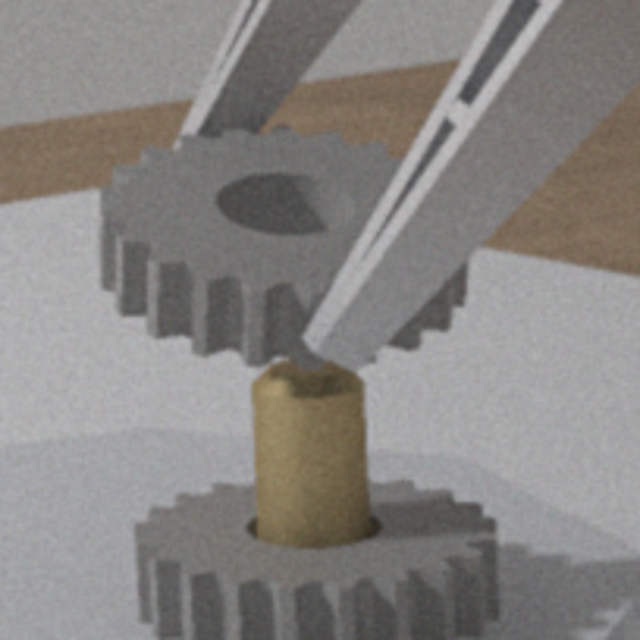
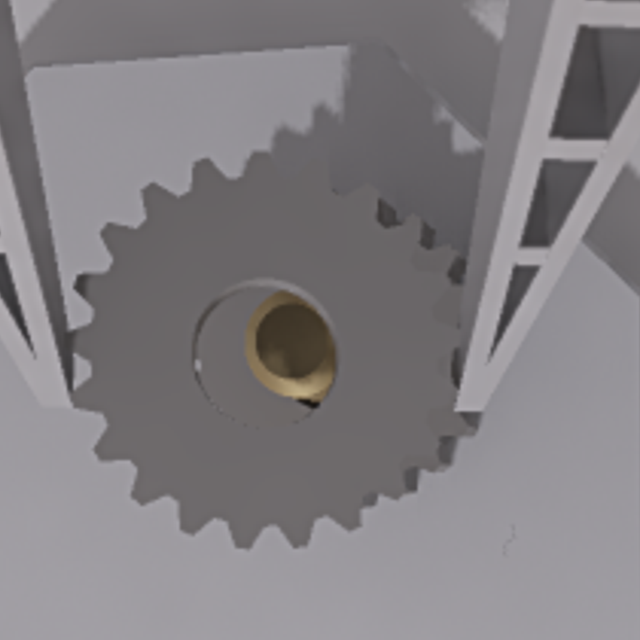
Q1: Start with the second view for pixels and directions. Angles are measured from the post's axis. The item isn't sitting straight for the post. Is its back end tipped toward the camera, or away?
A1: Toward

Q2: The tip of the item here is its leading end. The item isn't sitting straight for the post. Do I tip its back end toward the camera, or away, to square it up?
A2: Away

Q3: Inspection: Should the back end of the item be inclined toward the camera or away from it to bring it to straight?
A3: The back end should be inclined 17° away from the camera.

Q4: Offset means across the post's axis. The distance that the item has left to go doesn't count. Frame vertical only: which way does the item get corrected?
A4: Toward the top

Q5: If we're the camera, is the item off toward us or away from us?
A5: toward us

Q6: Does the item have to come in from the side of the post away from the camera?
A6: No

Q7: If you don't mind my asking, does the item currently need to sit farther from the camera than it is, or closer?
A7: farther
